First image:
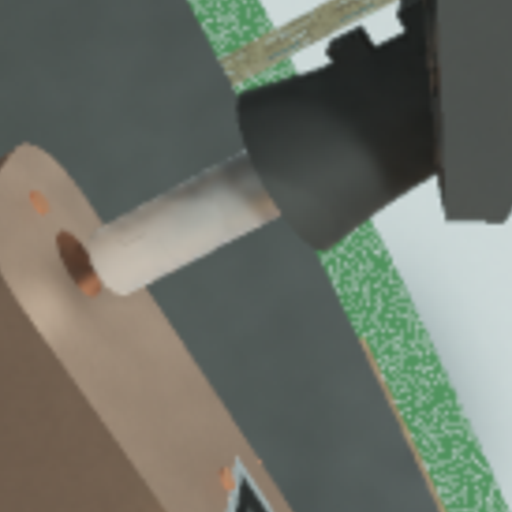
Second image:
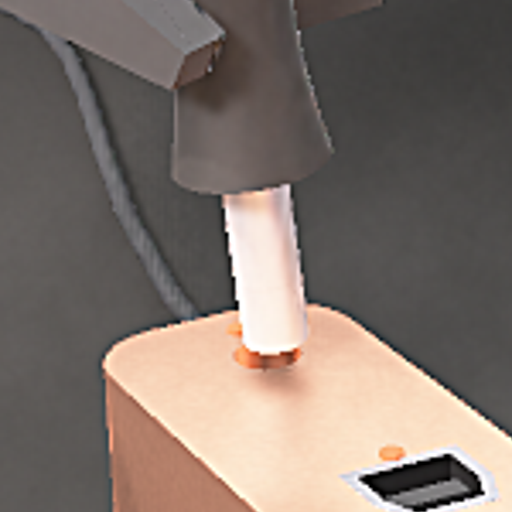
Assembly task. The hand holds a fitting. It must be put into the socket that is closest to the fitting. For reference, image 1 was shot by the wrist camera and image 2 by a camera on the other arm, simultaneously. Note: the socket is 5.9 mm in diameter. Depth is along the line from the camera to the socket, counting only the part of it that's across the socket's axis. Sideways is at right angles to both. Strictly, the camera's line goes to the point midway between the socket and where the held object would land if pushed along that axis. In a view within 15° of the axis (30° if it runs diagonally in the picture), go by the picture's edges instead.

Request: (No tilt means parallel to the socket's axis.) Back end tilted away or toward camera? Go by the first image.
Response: toward
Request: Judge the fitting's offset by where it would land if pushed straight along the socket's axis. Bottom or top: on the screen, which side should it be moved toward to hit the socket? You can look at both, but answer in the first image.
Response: top
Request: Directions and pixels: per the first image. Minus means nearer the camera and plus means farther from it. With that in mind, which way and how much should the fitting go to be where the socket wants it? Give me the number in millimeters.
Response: -1 mm
